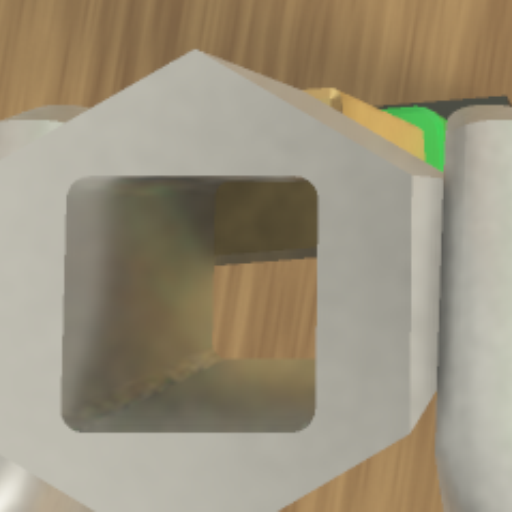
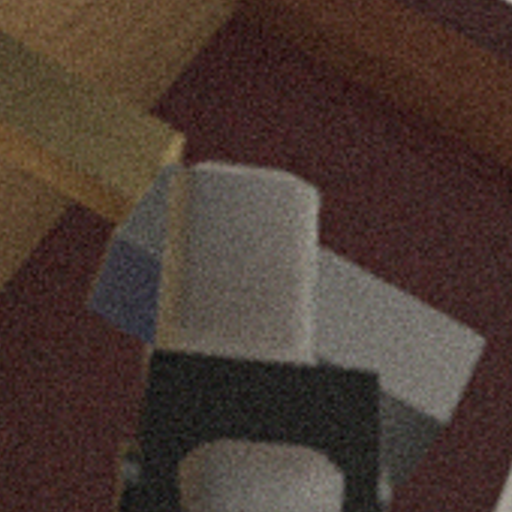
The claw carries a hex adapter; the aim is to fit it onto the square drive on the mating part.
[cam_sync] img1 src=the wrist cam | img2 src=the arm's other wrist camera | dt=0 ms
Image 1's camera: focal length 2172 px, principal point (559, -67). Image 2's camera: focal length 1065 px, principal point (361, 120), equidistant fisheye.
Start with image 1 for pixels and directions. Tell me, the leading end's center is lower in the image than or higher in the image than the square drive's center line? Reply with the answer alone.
Lower
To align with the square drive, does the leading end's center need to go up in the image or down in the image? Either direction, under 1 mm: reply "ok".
Up
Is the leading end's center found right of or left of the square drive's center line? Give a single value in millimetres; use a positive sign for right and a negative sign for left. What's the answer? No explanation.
2.4
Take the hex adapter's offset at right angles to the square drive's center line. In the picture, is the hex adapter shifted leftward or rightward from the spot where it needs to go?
It's shifted rightward.
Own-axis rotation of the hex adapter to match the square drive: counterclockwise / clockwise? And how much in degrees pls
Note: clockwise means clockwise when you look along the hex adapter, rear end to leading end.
4.7° counterclockwise
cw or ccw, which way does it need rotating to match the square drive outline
ccw
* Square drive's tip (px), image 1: (261, 177)
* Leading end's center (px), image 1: (302, 269)
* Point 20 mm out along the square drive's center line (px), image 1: (204, 174)
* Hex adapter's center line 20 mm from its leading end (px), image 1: (251, 284)
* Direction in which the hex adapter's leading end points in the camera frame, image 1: [0.00, 0.12, 0.99]
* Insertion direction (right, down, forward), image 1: [0.00, 0.12, 0.99]
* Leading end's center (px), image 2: (134, 233)
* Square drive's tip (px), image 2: (160, 187)
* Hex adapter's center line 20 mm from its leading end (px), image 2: (297, 328)
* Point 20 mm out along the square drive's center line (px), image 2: (322, 281)
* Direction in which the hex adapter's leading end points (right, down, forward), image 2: [-0.87, -0.49, 0.05]
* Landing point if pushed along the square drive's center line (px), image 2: (133, 232)
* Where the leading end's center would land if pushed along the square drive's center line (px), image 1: (302, 269)
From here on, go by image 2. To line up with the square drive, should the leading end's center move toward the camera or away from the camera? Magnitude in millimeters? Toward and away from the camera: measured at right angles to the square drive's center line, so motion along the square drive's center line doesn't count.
0.1 mm away
